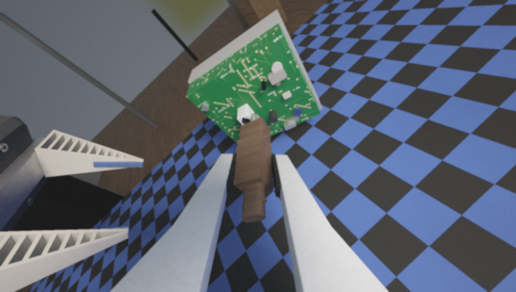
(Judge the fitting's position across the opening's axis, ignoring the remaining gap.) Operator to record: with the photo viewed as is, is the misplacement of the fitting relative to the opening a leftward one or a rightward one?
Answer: Rightward

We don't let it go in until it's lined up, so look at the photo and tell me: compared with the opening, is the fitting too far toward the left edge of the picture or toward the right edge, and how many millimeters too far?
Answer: Toward the right edge, 6.8 mm

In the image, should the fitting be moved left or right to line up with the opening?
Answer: Left

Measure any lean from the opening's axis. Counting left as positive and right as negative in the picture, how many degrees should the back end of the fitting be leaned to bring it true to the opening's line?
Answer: -2°

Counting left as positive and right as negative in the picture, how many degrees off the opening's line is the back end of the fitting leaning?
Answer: 2°

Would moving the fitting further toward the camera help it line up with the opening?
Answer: No
